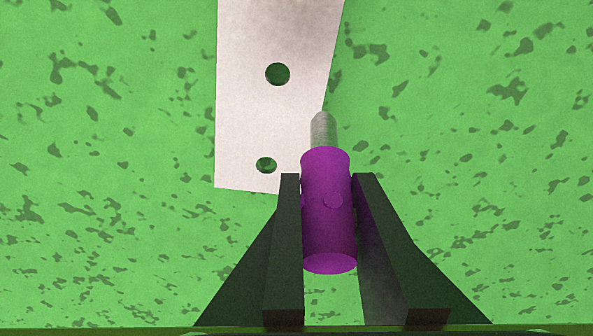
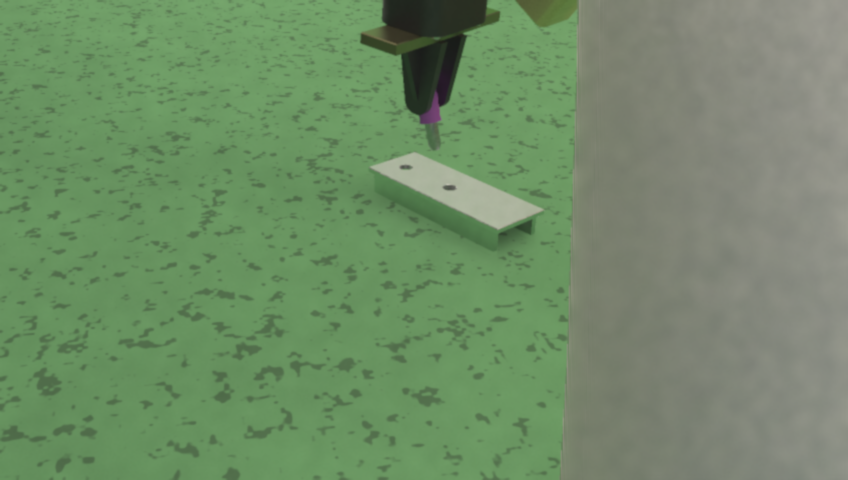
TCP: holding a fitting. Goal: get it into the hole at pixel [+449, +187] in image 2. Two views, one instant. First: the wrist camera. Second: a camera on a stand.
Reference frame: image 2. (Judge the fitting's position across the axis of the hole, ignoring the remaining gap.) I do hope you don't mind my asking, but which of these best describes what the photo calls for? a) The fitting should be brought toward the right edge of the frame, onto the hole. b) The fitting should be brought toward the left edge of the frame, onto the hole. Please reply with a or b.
a
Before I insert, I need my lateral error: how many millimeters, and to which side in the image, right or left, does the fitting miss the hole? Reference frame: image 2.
9 mm, left
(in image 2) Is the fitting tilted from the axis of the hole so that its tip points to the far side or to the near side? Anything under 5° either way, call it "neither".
Near side
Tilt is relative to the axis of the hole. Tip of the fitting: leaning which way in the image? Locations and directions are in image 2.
Right
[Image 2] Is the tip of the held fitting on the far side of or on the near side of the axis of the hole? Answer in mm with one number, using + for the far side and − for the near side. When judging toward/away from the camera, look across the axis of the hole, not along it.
-10
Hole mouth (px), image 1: (277, 74)
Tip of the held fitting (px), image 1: (323, 116)
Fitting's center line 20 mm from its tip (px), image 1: (325, 177)
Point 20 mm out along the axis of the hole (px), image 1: (274, 102)
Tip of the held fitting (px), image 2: (435, 149)
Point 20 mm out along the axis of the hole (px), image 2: (451, 154)
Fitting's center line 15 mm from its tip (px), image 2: (430, 122)
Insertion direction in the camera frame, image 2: [-0.03, 0.89, 0.46]
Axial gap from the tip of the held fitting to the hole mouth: 27 mm
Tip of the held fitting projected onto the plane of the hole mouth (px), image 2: (433, 194)
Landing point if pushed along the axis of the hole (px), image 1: (318, 77)
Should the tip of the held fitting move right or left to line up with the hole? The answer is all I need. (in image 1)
Left
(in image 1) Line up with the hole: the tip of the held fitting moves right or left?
Left
